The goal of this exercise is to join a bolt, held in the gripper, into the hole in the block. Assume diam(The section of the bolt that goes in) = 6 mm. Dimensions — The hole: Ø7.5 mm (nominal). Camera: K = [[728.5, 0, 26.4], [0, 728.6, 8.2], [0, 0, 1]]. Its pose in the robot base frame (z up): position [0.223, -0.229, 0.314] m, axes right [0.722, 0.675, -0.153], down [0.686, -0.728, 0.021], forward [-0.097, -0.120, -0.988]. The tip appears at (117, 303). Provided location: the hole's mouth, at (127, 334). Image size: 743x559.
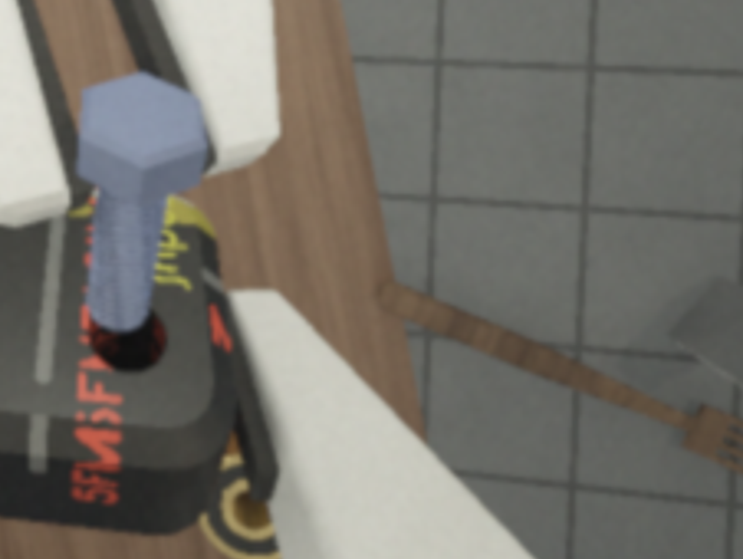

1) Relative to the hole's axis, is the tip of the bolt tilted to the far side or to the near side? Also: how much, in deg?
Near side, 1°

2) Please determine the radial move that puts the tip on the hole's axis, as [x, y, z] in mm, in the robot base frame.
[1.6, -0.2, 1.8]

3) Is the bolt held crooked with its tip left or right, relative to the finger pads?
Left

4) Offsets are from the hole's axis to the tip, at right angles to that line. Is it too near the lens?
No

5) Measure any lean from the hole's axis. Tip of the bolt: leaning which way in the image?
Left

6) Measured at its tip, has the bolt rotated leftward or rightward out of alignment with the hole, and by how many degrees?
Leftward, 2°

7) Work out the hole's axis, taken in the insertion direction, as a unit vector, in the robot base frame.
[0.52, -0.65, -0.55]
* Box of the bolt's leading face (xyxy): [87, 277, 147, 331]
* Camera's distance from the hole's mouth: 7.5 cm
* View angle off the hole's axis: 32°
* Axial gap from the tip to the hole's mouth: 1.4 mm
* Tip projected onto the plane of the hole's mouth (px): (116, 312)
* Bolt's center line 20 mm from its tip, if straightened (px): (129, 155)
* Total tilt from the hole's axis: 2°
